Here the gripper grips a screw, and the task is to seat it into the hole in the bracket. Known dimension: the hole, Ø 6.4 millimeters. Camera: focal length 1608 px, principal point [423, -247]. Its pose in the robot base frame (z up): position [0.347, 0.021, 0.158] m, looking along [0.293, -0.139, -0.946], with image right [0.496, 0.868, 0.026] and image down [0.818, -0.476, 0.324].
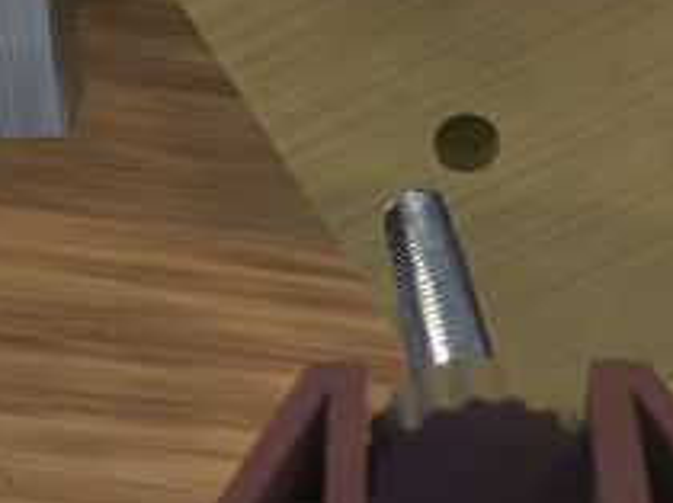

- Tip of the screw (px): [418, 218]
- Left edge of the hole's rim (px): [433, 145]
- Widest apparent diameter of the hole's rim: 67 px
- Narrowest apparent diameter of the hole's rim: 58 px
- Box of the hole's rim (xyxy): [433, 114, 500, 172]
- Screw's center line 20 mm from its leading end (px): [447, 345]
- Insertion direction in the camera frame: [-0.03, -0.32, 0.95]
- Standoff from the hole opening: 16.8 mm
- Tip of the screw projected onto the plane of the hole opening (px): [414, 111]
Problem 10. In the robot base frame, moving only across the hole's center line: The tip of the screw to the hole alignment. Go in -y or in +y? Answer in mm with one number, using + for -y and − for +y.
-2.6
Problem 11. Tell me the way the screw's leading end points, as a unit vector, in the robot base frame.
[0.10, -0.15, -0.98]
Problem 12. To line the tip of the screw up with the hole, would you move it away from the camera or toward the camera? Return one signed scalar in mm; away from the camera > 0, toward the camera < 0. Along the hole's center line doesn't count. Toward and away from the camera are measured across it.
3.8
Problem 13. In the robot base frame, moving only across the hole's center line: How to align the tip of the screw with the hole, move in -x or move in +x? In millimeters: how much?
5.5 mm +x
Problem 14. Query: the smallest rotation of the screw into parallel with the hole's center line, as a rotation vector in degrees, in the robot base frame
[9, 6, 0]
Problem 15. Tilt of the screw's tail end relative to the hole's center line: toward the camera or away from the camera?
Toward
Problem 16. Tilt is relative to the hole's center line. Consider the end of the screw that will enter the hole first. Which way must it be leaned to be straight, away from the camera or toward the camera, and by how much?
Toward the camera, 9°
